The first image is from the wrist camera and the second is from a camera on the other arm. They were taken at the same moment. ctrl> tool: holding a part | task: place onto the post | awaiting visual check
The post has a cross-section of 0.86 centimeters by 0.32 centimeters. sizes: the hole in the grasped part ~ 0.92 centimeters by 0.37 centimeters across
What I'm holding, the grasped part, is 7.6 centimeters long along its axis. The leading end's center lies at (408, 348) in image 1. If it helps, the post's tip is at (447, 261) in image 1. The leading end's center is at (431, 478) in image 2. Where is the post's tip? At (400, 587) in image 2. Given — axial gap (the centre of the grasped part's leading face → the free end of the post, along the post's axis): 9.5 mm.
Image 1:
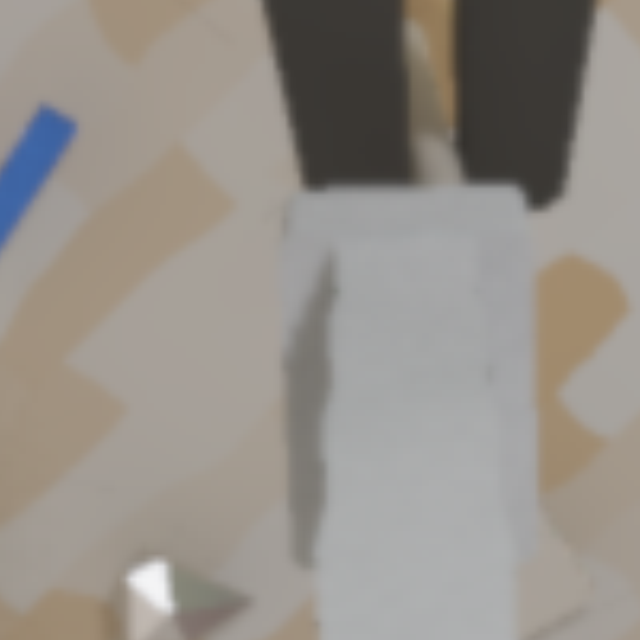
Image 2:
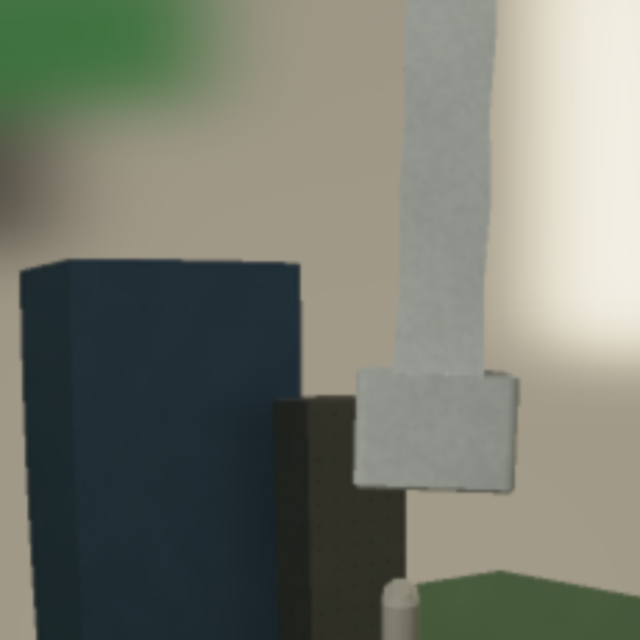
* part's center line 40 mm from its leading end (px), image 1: (417, 624)
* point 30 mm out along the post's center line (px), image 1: (480, 408)
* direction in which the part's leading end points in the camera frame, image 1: [-0.05, -0.38, 0.93]
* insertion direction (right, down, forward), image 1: [-0.08, -0.35, 0.93]
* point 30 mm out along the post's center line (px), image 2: (400, 250)
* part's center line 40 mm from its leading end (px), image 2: (447, 40)
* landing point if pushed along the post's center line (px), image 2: (430, 580)
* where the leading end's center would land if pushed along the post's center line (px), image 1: (402, 304)

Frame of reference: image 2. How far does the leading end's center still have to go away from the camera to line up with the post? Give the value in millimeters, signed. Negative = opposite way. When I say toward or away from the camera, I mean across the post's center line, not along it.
-2.6

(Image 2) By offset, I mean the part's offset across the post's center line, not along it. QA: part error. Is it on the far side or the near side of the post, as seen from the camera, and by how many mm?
Far side, 2.6 mm

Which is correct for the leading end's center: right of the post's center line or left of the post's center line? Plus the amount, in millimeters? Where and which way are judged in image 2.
right, 2.7 mm

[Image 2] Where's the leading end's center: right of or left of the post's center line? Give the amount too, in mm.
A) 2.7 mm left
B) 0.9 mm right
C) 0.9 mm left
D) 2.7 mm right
D

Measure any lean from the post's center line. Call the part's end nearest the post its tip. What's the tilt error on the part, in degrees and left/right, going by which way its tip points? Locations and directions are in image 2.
2° left

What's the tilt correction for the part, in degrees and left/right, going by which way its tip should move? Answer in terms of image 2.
2° right

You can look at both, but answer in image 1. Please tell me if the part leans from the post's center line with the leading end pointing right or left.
right

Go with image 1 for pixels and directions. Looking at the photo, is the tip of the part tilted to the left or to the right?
To the right.

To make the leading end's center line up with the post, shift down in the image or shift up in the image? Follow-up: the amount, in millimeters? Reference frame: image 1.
up, 2.6 mm

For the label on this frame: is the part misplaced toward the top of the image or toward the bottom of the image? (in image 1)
Bottom
